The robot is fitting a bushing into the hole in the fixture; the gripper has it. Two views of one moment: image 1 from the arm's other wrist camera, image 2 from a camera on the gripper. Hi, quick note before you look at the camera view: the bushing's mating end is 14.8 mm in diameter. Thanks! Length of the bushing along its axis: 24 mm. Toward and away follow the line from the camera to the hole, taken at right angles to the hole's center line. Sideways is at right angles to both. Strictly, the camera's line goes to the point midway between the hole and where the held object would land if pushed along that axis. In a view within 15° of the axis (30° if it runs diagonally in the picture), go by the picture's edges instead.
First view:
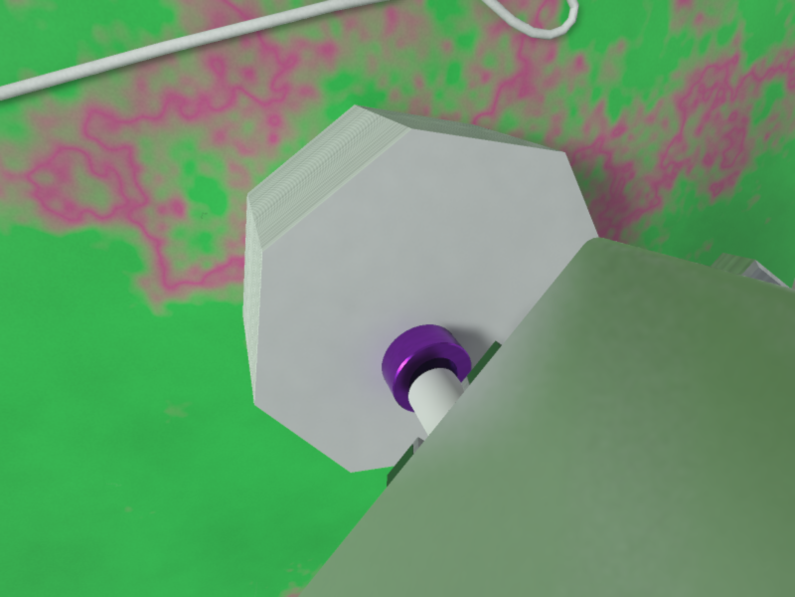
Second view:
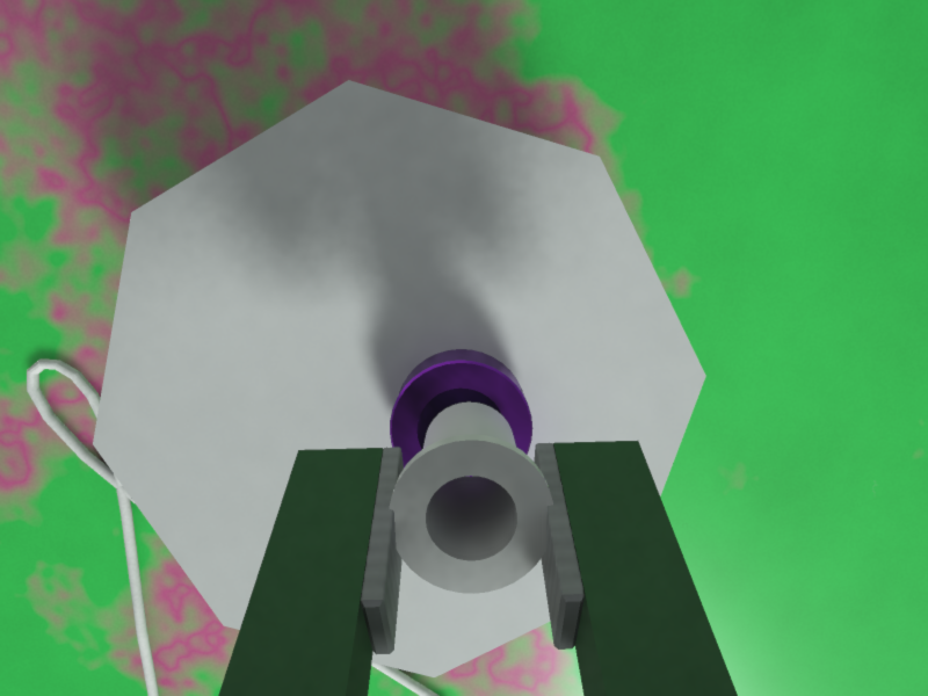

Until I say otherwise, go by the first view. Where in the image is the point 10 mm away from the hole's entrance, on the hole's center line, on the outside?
(448, 402)
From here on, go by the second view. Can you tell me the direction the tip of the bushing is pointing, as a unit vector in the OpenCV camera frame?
[0.00, -0.18, 0.98]
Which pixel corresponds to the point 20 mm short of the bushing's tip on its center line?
(471, 501)
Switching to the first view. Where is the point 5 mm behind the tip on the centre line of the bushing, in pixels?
(440, 401)
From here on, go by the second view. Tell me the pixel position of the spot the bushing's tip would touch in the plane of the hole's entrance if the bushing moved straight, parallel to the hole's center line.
(469, 437)
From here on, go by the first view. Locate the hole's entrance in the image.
(433, 379)
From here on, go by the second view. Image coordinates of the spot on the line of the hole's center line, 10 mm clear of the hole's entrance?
(461, 452)
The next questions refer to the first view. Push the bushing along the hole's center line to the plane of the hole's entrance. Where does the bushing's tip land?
(428, 382)
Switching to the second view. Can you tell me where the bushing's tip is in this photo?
(469, 445)
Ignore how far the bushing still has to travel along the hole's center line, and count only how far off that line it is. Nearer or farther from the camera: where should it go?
nearer
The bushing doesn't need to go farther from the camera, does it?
No, it doesn't.
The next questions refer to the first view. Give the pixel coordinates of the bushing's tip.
(433, 390)
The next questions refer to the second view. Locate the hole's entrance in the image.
(461, 430)
